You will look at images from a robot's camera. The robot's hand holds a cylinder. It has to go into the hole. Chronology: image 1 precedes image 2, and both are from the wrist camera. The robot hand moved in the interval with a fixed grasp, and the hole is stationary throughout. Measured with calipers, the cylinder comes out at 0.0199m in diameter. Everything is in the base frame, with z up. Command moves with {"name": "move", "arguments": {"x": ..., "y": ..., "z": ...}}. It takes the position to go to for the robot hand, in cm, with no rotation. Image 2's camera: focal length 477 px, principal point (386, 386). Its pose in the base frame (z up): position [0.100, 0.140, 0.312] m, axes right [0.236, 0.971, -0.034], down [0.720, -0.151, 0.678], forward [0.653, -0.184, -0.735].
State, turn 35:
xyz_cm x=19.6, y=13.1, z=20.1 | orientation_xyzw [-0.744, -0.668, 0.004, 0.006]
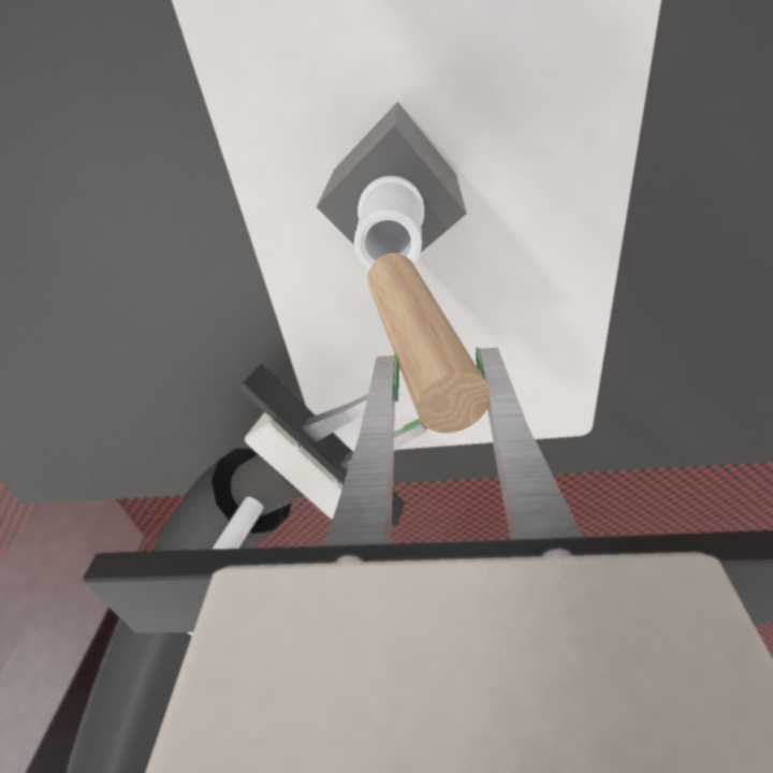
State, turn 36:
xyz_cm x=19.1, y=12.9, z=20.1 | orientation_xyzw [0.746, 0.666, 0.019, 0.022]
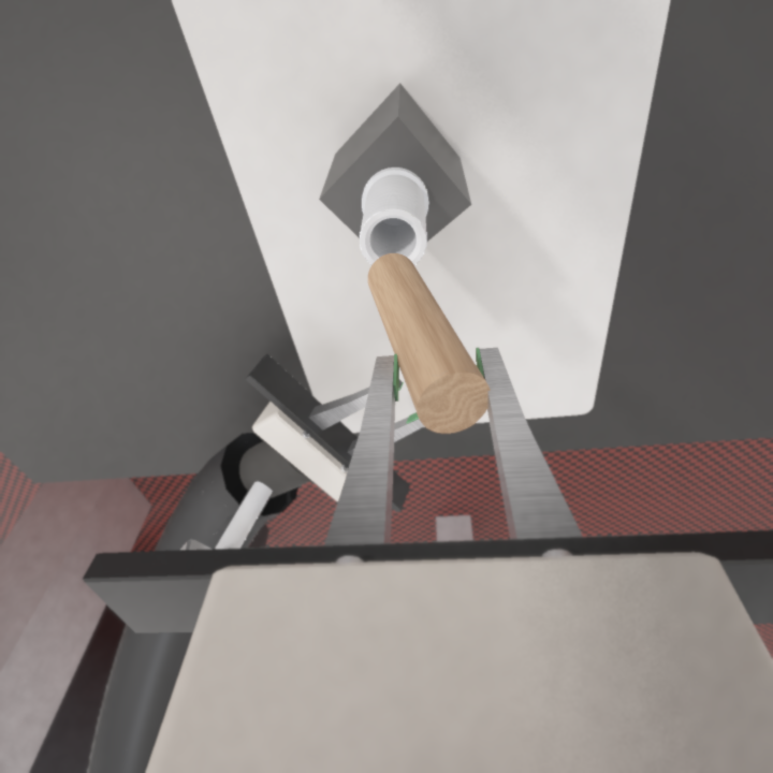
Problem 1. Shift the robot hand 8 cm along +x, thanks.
{"name": "move", "arguments": {"x": 27.1, "y": 12.9, "z": 20.1}}
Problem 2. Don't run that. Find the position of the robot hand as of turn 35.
x=19.6, y=13.1, z=20.1
